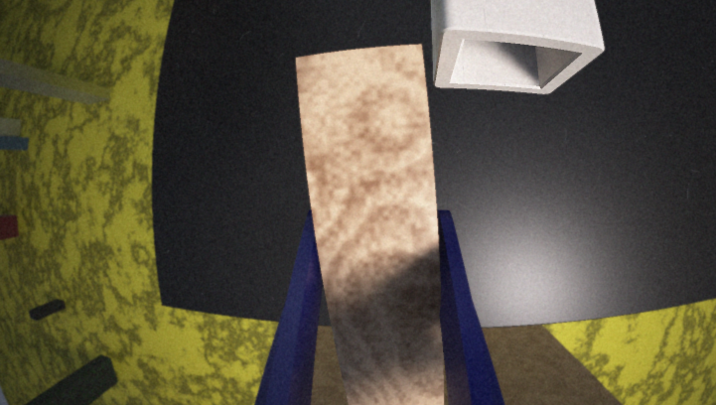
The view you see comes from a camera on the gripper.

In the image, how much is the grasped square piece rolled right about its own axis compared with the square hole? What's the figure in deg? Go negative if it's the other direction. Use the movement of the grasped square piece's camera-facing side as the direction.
6
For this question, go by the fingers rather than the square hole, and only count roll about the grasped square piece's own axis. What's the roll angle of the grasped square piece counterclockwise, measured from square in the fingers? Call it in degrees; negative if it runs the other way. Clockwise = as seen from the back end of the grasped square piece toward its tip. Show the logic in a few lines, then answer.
Across its tip, its midline runs from (308, 71) to (414, 59)
Square in the fingers, that would run from (308, 71) to (414, 59)
So it's rolled about 0°
Answer: 0
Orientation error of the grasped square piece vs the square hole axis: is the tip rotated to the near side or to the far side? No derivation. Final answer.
near side
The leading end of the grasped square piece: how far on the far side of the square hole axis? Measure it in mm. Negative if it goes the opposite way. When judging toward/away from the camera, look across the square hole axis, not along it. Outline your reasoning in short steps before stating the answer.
Tip at (361, 64), square hole at (509, 68)
Gap along the axis ≈ 2.9 mm
Pushed straight in, it lands at (361, 51)
Its miss has a component of 19.3 px to the near side
Scale that way ≈ 1.96 px/mm
Offset = 19.3 / 1.96 = 9.8 mm
Answer: -9.8
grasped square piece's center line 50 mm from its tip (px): (385, 304)
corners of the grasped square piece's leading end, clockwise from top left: (295, 57), (421, 44), (409, 71), (317, 80)
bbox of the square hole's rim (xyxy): [452, 40, 579, 88]
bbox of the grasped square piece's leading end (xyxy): [295, 44, 421, 80]
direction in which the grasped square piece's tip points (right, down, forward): [-0.09, -0.97, -0.22]
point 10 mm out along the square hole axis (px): (512, 110)
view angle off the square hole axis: 68°
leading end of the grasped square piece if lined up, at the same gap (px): (510, 80)
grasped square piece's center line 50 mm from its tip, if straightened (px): (359, 320)
